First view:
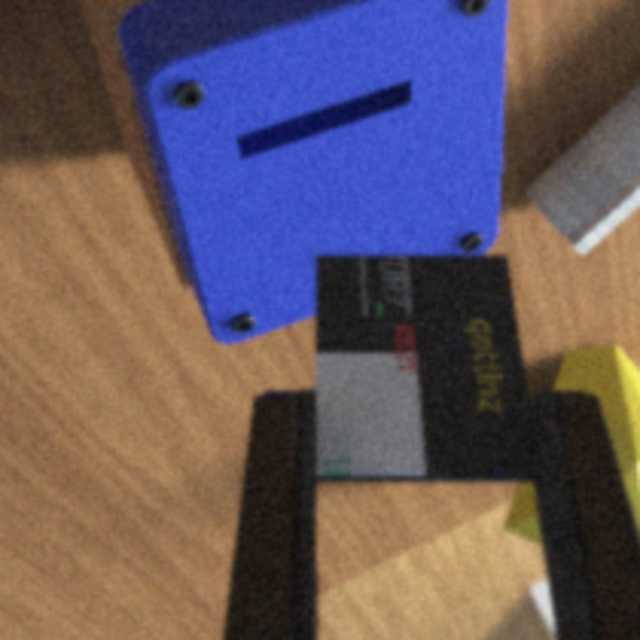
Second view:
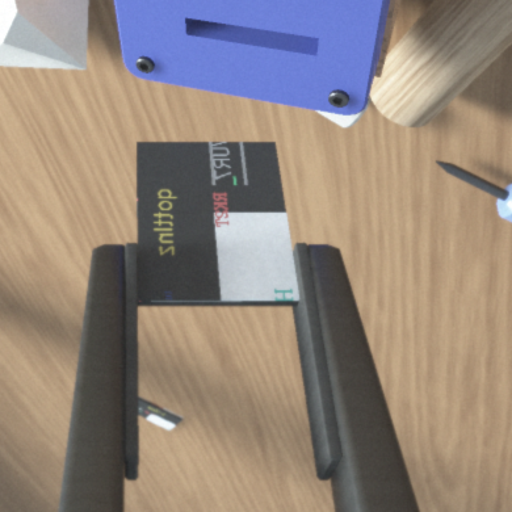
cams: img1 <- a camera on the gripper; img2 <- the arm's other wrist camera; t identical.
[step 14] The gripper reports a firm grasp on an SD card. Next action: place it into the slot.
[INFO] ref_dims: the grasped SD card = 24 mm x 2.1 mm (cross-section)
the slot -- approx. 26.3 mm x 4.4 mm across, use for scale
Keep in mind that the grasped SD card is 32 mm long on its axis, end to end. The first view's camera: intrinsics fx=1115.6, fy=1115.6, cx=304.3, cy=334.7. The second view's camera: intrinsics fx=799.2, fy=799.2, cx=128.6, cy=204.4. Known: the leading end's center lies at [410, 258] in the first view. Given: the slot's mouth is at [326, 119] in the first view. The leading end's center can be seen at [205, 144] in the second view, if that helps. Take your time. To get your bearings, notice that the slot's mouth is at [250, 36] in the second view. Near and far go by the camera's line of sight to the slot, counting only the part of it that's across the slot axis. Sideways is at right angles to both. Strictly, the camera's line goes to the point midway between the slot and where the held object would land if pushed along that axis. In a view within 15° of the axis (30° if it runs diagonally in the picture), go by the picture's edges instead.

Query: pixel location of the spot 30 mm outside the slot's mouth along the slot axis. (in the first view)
[412, 260]
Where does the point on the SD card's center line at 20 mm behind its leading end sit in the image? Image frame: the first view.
[420, 388]
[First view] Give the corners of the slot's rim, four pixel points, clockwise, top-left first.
[236, 136], [411, 79], [412, 103], [241, 160]
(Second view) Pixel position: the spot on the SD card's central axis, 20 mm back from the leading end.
[212, 238]
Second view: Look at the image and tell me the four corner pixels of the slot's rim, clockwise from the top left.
[185, 17], [318, 38], [317, 55], [186, 34]
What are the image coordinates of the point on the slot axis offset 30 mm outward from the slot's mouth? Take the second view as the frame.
[204, 148]
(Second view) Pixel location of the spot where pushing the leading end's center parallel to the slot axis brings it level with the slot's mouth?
[250, 35]
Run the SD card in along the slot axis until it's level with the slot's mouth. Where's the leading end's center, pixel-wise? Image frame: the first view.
[326, 120]
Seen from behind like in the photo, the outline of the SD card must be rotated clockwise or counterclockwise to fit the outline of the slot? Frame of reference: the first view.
counterclockwise
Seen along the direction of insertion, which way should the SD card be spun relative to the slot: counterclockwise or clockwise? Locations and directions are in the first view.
It should be spun counterclockwise.
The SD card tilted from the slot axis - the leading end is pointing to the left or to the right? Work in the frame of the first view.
Right
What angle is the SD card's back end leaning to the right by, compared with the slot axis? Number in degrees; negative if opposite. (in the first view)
-20
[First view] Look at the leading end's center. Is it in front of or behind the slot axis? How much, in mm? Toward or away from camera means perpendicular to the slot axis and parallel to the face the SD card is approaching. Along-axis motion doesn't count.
Behind, 0.2 mm
